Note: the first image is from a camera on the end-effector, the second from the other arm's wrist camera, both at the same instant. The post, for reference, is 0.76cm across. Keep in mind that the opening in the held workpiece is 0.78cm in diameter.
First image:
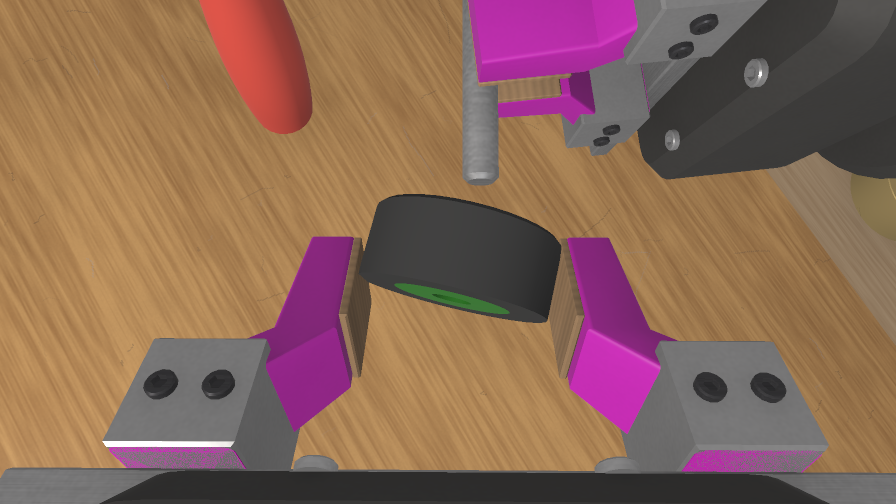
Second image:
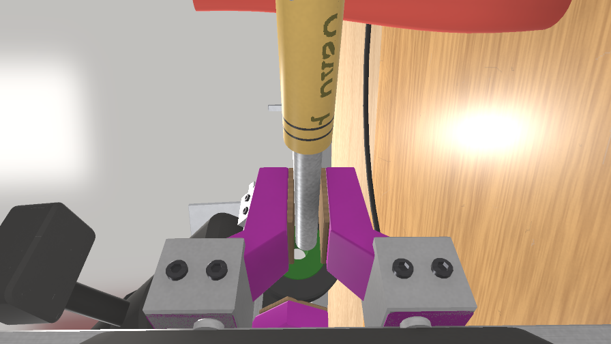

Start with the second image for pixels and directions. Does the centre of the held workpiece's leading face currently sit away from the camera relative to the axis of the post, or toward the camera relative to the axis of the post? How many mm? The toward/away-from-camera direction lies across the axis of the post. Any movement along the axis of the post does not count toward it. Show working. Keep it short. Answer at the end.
The second image: leading end at (298, 249), post at (306, 242)
The first image: leading end at (469, 227), post at (480, 182)
Let g be the gap along the axis, d the offset away from the second image's camera, and s the offset to the right in the second image
s ≈ -3.0 mm
In the second image it looks 2.7 mm out along the axis: 0.48 g - 0.88 d - 0.02 s = 2.7
In the first image it looks 9.0 mm out along the axis: 0.96 g - 0.02 d + 0.27 s = 9.0
Solving: g = 10.3 mm, d = 2.6 mm
Final answer: 2.6 mm away
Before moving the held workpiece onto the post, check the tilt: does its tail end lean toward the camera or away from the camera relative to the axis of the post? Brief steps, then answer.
Leading end at (298, 249)
10 mm back along its center line: (297, 255)
If it were straight, that would be at (298, 260)
The difference has a component of 5.3 px away from the camera
At about 2.26 px/mm, that's 5.3 / 2.26 = 2.3 mm
Its tail end leans asin(2.3 / 10) = 13° that way, so its leading end points toward the camera
Final answer: away
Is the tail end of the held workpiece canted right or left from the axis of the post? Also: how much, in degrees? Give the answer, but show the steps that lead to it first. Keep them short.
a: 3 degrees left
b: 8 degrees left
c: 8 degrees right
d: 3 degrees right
Leading end at (298, 249)
10 mm back along its center line: (297, 255)
If it were straight, that would be at (298, 260)
The difference has a component of 1.3 px left
At about 2.44 px/mm, that's 1.3 / 2.44 = 0.5 mm
Its tail end leans asin(0.5 / 10) = 3° that way, so its leading end points right
Final answer: a
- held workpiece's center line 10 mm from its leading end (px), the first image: (457, 276)
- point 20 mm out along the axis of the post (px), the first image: (481, 278)
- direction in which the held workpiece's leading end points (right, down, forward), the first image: [0.24, -0.95, 0.19]
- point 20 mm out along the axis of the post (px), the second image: (305, 266)
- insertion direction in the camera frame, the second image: [0.01, -0.64, -0.77]
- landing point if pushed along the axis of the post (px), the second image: (297, 236)
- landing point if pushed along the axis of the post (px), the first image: (468, 177)
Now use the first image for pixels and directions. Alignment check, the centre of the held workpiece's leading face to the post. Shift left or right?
right
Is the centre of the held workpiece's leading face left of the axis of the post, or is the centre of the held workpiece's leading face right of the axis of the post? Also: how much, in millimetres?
2.4 mm left
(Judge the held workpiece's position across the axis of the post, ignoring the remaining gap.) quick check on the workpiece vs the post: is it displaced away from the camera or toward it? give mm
toward the camera, 3.2 mm
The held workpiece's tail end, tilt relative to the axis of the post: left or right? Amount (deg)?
13 degrees left
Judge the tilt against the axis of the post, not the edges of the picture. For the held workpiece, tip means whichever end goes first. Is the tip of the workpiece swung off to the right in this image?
Yes.
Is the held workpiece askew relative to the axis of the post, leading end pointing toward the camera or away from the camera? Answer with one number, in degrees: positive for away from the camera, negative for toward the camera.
+4
